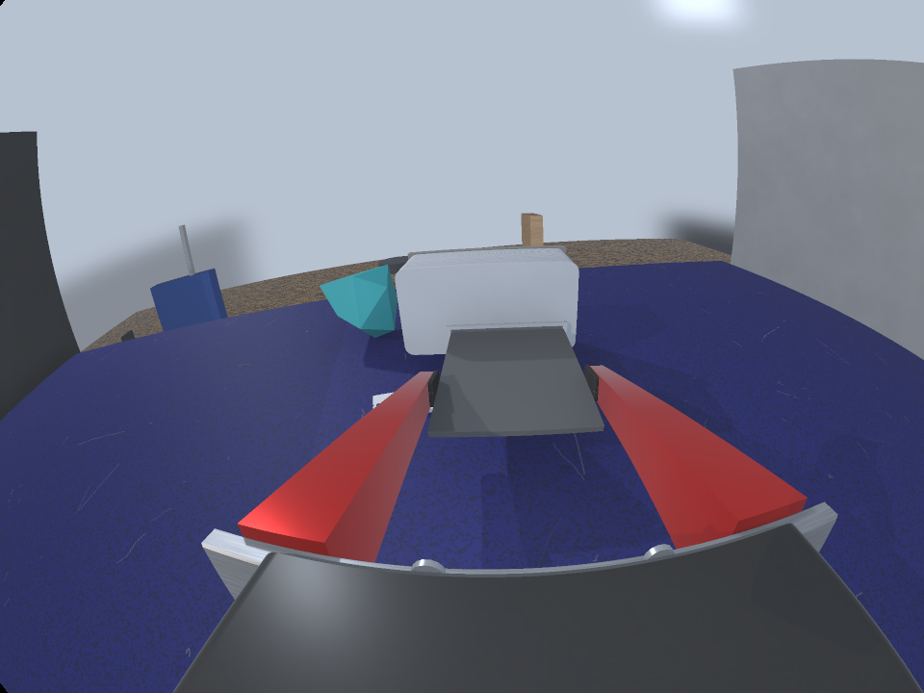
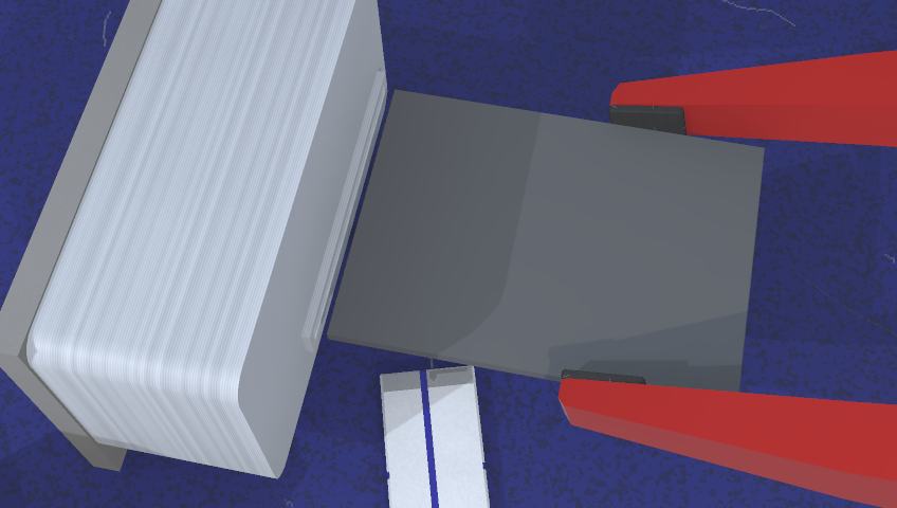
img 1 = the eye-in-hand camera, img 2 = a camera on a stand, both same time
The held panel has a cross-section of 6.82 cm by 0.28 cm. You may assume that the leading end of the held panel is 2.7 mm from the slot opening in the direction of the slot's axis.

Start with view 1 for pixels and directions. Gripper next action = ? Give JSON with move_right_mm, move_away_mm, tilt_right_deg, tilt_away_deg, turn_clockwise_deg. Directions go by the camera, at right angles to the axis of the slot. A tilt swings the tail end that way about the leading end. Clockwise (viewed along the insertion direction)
{"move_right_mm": 0.0, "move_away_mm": 0.0, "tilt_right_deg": 0, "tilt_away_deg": 0, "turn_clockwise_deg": 0}
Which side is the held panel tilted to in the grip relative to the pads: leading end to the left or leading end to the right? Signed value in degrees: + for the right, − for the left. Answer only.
0.0
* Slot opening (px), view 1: (507, 330)
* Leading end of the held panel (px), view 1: (507, 332)
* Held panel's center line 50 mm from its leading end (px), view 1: (511, 375)
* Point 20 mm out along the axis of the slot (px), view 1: (508, 345)
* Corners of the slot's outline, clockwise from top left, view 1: (450, 330), (563, 326), (563, 331), (451, 335)
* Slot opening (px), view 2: (351, 206)
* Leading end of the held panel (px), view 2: (362, 208)
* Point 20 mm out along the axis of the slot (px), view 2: (432, 220)
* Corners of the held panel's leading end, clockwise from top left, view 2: (394, 89), (394, 96), (327, 338), (326, 333)
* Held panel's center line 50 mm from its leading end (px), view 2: (569, 243)
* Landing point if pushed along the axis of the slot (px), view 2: (351, 206)
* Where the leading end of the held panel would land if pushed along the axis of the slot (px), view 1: (507, 330)
